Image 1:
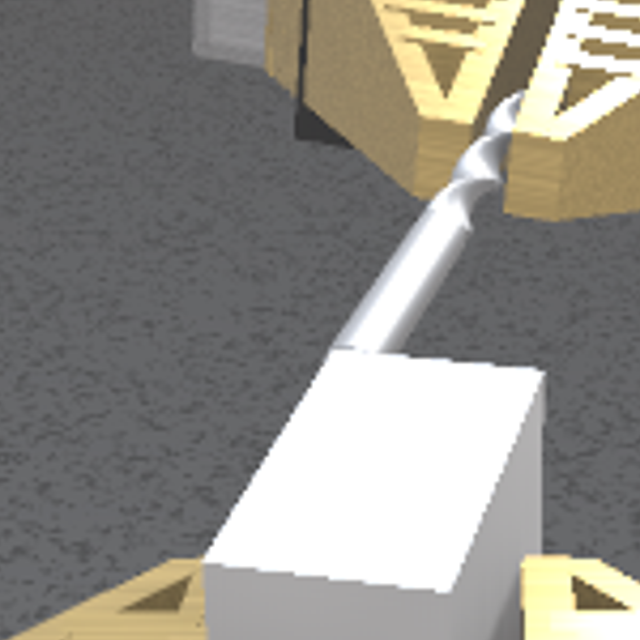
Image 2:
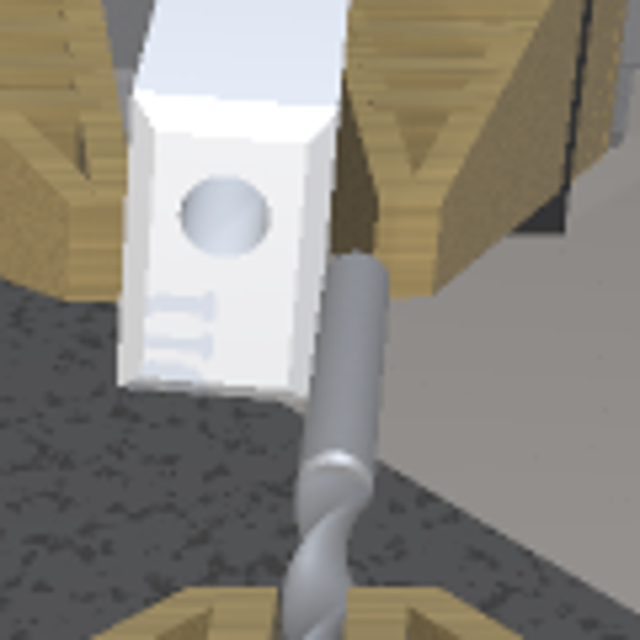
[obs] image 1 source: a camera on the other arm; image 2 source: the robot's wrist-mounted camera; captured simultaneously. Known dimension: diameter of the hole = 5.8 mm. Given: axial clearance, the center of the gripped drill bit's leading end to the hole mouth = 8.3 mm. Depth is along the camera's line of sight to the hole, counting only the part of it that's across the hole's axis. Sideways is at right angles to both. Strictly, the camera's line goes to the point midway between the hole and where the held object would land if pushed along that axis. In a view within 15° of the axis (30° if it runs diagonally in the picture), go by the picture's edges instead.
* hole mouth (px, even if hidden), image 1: (446, 452)
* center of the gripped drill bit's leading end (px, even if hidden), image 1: (348, 375)
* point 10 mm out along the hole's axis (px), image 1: (480, 381)
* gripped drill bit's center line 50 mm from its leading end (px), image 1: (511, 124)
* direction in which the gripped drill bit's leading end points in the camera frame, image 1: [-0.23, 0.39, -0.89]
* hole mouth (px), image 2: (224, 216)
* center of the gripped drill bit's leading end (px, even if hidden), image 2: (356, 279)
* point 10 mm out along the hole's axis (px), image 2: (213, 284)
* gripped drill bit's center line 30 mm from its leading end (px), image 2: (330, 534)
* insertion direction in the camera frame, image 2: [0.00, -0.41, 0.91]
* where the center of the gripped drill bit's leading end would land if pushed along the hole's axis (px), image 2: (360, 223)
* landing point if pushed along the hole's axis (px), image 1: (313, 433)
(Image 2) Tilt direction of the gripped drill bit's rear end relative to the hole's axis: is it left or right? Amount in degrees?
left, 1.0°
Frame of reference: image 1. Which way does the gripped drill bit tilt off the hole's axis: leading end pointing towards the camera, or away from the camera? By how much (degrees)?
towards, 0.3°
